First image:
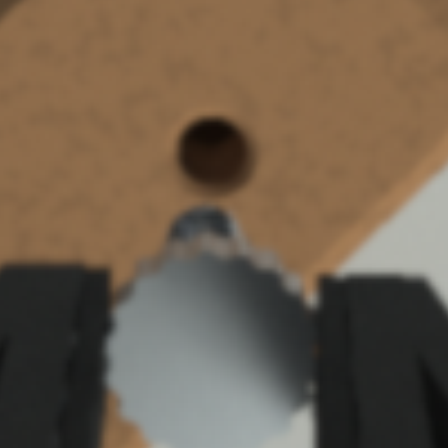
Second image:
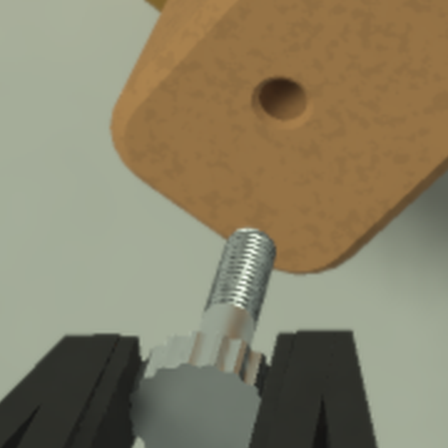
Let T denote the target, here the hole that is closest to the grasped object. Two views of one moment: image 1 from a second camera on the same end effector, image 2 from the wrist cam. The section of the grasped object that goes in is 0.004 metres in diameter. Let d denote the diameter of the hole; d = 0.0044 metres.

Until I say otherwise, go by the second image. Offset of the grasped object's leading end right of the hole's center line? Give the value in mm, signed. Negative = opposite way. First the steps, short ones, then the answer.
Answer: Tip at [251, 247], hole at [282, 103]
Gap along the axis ≈ 21.4 mm
Pushed straight in, it lands at [291, 108]
Its miss has a component of 9.8 px right
Scale that way ≈ 11.25 px/mm
Offset = 9.8 / 11.25 = 0.9 mm
Answer: 0.9
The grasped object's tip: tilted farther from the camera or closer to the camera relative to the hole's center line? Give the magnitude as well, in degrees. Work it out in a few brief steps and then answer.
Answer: Tip at [251, 247]
10 mm back along its center line: [226, 330]
If it were straight, that would be at [228, 330]
The difference has a component of 0.4 px farther from the camera
At about 10.92 px/mm, that's 0.4 / 10.92 = 0.0 mm
Its rear end leans asin(0.0 / 10) = 0° that way
Answer: 0°
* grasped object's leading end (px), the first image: [203, 240]
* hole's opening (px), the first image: [212, 153]
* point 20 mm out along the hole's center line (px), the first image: [217, 243]
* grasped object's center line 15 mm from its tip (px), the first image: [210, 329]
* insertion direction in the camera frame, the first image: [-0.02, -0.11, 0.99]
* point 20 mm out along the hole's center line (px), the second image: [244, 231]
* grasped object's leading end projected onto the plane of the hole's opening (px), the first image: [199, 144]
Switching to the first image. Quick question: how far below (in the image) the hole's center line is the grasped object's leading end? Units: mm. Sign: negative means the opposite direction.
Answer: -0.5
